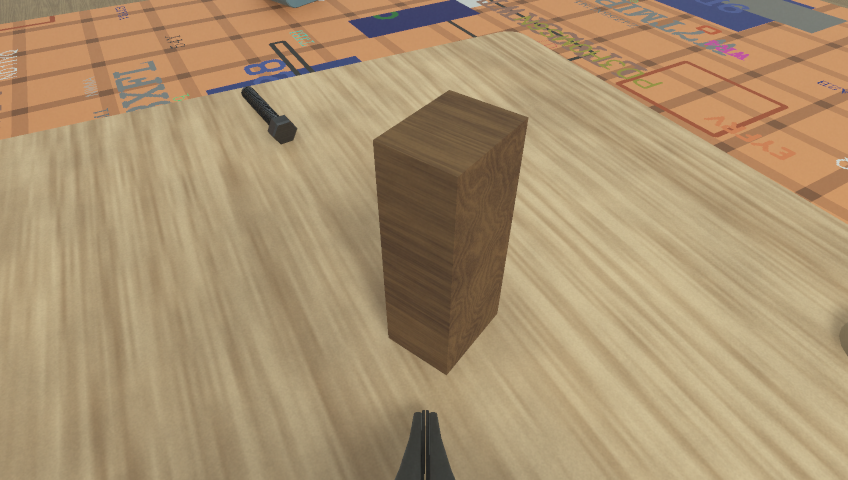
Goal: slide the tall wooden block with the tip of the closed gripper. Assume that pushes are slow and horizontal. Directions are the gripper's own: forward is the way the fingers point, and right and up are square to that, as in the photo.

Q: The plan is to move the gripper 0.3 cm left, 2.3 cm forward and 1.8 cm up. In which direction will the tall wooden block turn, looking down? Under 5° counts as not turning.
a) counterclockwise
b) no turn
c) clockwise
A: c

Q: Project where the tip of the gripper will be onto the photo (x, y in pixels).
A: (418, 339)

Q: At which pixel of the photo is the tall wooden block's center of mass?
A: (447, 244)

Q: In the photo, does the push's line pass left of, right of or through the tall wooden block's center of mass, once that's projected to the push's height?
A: Left of it

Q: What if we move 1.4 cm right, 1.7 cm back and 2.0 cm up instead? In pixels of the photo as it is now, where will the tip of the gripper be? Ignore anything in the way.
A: (480, 378)

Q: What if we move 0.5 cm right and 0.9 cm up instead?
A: (443, 391)

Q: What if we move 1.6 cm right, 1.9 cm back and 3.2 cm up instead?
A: (488, 334)

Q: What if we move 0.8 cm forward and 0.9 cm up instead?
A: (425, 381)
